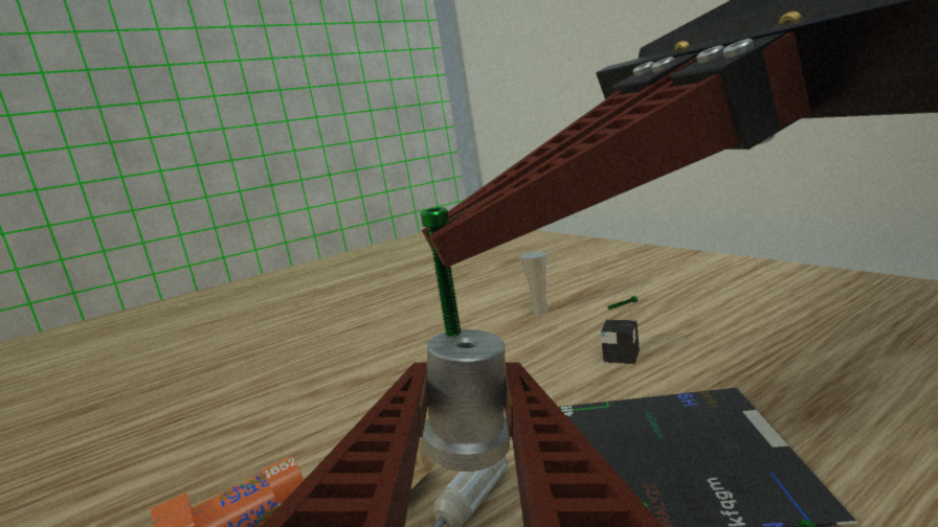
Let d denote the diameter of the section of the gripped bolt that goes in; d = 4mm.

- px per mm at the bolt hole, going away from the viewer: 1.7
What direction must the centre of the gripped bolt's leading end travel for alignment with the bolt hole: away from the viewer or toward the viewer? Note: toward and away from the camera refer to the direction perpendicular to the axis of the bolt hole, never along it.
toward
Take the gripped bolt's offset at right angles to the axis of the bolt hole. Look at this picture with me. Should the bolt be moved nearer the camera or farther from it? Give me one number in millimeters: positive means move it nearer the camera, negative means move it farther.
+5.1 mm
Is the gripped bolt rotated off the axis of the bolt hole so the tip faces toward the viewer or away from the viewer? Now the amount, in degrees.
away, 4 deg
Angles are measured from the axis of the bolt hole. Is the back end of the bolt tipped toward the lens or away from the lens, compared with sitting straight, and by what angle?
Toward the lens, 4°
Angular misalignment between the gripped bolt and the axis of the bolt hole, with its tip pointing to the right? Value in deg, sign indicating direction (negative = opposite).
+8
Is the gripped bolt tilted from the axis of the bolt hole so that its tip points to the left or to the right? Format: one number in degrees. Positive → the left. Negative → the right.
-8
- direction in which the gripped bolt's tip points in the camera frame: [0.13, 0.95, 0.29]
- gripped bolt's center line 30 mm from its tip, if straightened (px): (452, 209)
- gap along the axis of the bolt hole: 0.4 mm
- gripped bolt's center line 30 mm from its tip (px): (434, 212)
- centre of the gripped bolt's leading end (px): (453, 333)
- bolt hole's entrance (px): (466, 343)
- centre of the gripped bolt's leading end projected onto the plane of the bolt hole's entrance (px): (453, 334)
